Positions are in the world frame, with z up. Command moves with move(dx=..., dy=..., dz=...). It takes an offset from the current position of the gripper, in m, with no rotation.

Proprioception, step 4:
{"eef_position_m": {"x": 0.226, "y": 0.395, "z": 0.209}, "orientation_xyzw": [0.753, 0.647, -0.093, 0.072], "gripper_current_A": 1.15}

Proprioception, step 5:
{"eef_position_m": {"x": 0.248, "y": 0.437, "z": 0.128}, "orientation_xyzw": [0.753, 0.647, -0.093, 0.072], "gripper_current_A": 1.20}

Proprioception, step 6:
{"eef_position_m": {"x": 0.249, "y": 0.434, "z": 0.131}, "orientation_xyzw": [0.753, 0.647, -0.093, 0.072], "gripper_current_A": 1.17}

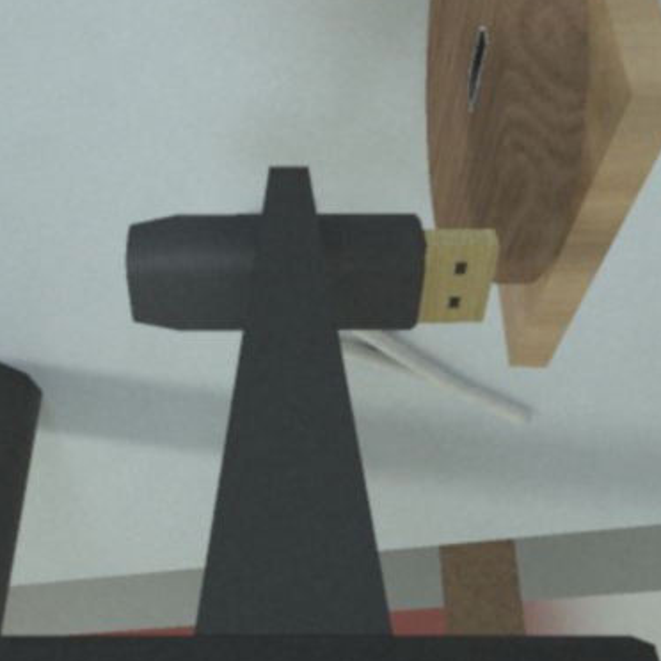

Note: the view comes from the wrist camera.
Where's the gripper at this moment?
{"x": 0.249, "y": 0.434, "z": 0.131}
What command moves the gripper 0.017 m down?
move(dx=0.000, dy=0.000, dz=-0.017)
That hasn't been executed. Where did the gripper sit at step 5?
{"x": 0.248, "y": 0.437, "z": 0.128}
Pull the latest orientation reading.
[0.753, 0.647, -0.093, 0.072]
